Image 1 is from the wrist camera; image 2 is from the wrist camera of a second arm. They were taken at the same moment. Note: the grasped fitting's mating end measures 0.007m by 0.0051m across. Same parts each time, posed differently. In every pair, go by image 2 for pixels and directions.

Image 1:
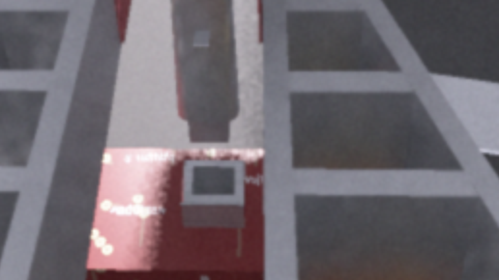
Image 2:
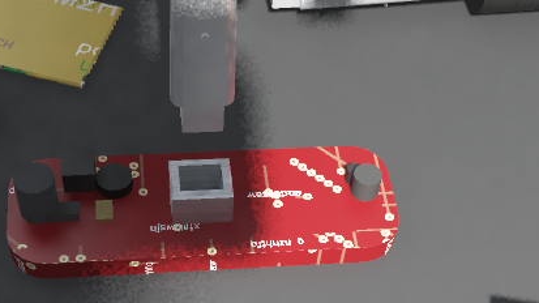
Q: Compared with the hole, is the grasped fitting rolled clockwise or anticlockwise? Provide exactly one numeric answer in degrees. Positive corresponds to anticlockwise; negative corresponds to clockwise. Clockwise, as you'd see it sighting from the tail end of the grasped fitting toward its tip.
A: 0
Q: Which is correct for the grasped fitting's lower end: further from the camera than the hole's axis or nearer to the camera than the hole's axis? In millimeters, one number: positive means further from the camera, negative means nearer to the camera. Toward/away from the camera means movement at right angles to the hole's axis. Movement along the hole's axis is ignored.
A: 0.0
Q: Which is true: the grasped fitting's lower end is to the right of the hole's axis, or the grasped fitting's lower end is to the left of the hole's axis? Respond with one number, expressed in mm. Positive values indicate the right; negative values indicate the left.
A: 0.0
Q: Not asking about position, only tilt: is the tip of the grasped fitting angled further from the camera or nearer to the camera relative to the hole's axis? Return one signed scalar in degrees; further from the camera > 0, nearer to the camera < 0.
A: 0
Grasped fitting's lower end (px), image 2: [201, 121]
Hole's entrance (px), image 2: [200, 177]

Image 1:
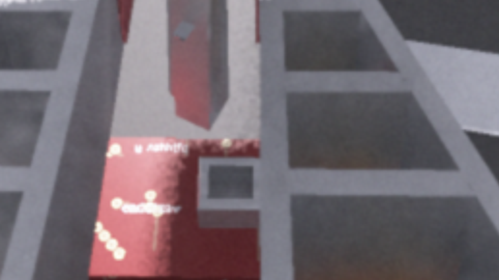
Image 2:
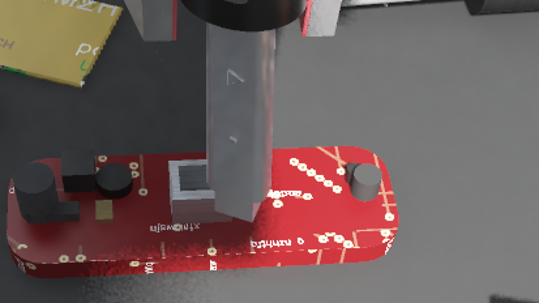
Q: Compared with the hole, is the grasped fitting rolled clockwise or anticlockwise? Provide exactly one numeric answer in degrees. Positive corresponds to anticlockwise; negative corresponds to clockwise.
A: -26
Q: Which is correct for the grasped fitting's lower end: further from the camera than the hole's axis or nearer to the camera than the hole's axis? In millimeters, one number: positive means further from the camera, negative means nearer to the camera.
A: -10.1
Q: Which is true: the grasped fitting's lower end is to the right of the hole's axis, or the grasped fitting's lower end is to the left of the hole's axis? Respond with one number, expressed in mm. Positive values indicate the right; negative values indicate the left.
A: 7.0
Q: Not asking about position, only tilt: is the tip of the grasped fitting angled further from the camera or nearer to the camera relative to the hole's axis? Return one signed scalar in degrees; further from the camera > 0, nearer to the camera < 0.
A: 4
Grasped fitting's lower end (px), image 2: [238, 206]
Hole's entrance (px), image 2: [200, 177]

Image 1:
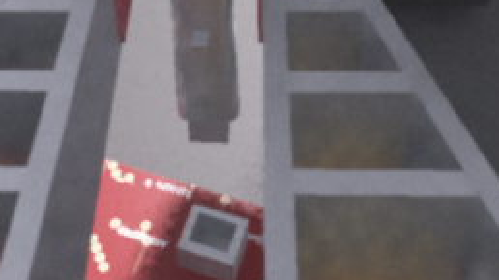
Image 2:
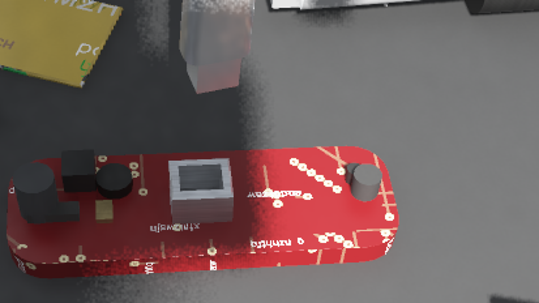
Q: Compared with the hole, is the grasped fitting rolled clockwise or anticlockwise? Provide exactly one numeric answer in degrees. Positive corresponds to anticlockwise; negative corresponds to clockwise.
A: 14
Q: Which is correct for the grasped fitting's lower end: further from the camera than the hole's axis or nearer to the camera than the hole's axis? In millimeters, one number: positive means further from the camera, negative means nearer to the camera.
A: -3.1
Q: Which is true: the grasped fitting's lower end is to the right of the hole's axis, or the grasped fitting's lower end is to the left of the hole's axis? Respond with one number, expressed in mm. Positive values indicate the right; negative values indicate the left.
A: 1.6
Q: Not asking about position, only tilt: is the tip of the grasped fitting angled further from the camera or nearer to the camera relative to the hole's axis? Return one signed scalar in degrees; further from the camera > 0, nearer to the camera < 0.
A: 1
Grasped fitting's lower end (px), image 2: [212, 79]
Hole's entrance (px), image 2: [200, 177]
